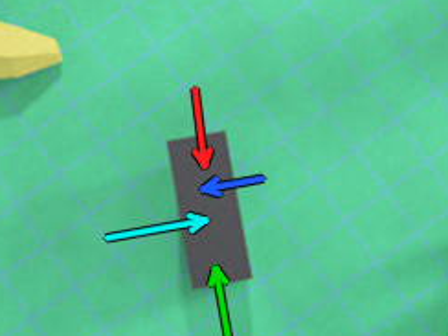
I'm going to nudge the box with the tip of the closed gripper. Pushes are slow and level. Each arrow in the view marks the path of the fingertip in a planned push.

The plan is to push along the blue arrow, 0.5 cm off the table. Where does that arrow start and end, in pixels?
From (262, 178) to (203, 189)

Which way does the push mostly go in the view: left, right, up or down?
left

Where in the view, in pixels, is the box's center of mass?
(210, 215)

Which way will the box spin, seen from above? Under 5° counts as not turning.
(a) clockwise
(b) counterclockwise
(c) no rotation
b
